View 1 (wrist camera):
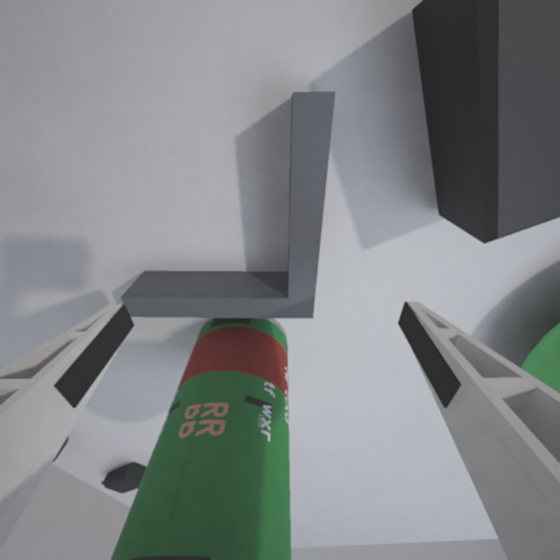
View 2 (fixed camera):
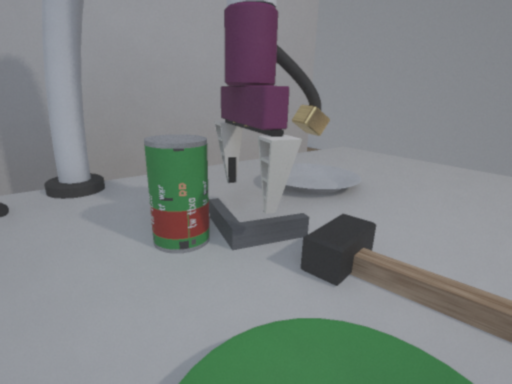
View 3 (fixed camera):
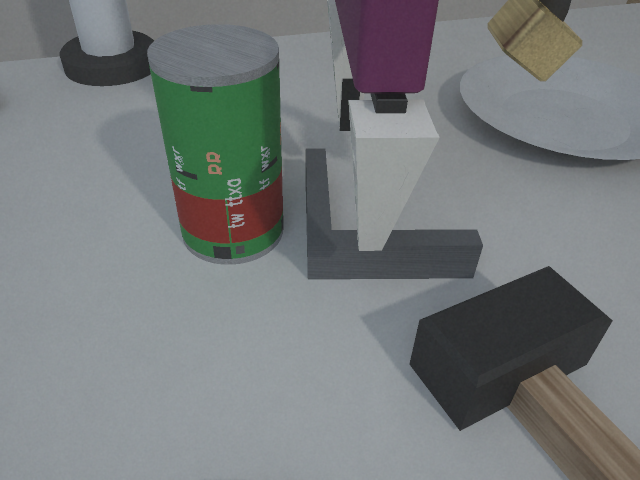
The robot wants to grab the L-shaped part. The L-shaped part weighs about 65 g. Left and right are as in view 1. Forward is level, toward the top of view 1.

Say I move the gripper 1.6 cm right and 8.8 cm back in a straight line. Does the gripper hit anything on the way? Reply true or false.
true
